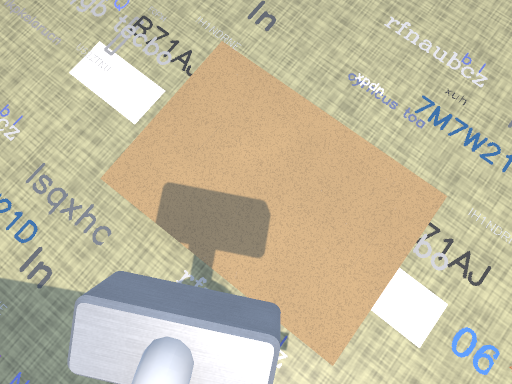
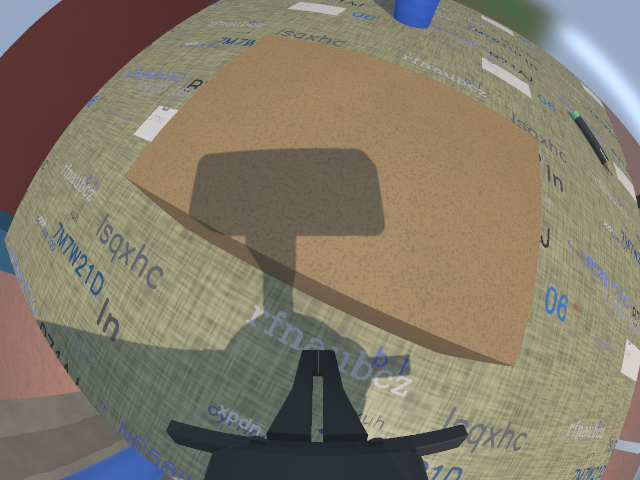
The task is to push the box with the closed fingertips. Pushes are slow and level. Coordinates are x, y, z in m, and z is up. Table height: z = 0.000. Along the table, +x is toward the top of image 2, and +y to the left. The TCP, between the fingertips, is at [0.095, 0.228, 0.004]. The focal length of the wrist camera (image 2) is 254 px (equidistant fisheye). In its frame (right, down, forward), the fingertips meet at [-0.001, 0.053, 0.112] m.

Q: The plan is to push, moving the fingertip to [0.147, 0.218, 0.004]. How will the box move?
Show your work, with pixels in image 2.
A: The push goes from [318, 352] to [338, 248].
In image 2, it goes mostly up.
The center of mass is at [355, 175]. Projected to the push's height, it's at [349, 199].
The push's line passes through the center of mass.
Pushing up, through the center of mass, slides it with almost no turn.
Answer: It slides along with almost no turn.

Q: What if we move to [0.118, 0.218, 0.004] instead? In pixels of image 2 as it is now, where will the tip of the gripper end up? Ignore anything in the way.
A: [338, 304]

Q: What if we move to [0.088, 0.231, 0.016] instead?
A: [310, 371]

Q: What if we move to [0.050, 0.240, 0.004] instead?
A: [292, 436]
